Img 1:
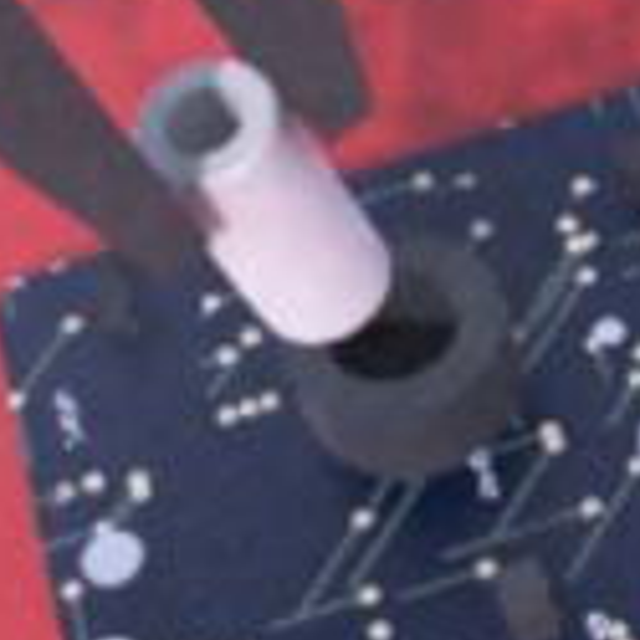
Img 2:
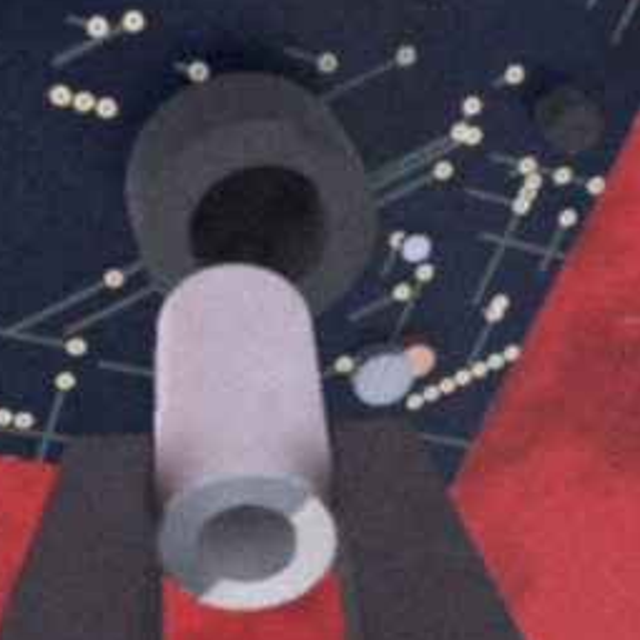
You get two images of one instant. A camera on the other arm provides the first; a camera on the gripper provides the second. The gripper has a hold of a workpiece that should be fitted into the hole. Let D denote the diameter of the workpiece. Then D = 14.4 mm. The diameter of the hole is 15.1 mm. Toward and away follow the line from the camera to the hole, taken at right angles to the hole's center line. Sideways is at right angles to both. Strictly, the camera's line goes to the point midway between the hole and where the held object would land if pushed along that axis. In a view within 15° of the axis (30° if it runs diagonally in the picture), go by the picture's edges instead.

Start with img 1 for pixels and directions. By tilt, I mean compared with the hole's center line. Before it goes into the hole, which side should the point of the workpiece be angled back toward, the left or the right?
It should be angled back toward the left.
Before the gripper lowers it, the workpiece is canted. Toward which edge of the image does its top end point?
Left
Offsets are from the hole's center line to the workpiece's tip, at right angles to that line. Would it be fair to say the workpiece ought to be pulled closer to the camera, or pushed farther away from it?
pushed
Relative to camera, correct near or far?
Far
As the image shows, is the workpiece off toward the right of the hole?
No
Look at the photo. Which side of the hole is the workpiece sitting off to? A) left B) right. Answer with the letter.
A
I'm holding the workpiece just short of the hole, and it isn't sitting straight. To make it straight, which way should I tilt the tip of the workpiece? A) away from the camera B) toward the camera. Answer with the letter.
B
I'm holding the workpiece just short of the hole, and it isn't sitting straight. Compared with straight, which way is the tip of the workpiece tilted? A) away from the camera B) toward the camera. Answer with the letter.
A
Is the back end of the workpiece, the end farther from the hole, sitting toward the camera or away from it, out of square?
Toward the camera
